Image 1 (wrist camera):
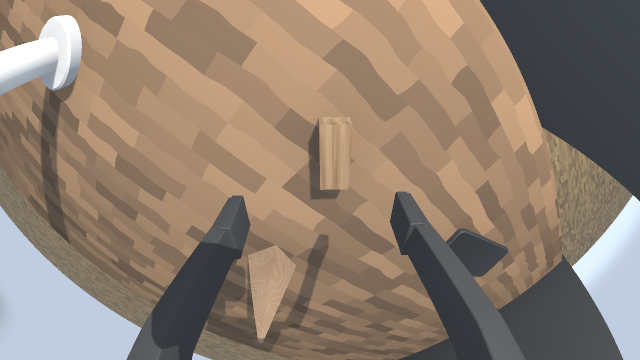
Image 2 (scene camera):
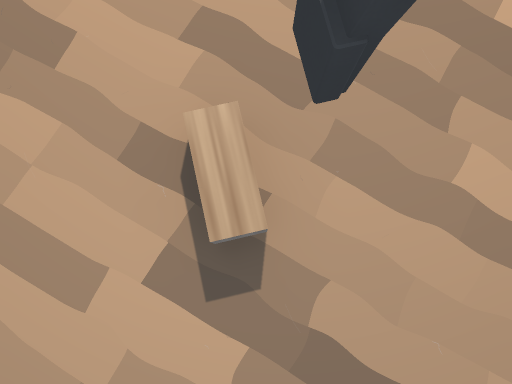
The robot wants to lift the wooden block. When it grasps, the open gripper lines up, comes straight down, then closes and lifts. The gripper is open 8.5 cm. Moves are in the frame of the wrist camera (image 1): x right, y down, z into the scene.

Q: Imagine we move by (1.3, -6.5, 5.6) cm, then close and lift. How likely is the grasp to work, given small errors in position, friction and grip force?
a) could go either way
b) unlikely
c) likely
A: c
